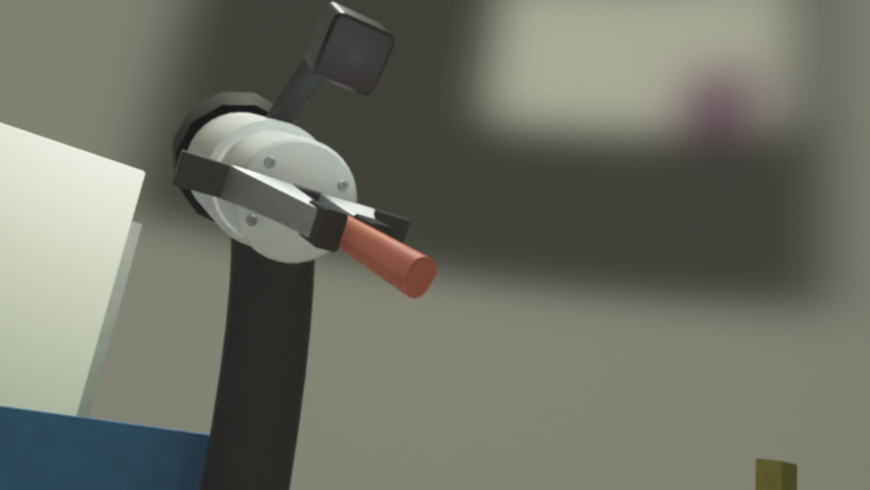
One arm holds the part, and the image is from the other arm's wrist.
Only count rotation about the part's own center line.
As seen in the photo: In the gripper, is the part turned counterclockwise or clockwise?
Clockwise
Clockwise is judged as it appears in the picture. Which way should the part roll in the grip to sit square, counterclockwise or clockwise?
Counterclockwise
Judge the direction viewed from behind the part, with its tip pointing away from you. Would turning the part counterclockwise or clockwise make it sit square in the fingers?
Clockwise
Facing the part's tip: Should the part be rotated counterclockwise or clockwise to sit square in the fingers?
Counterclockwise
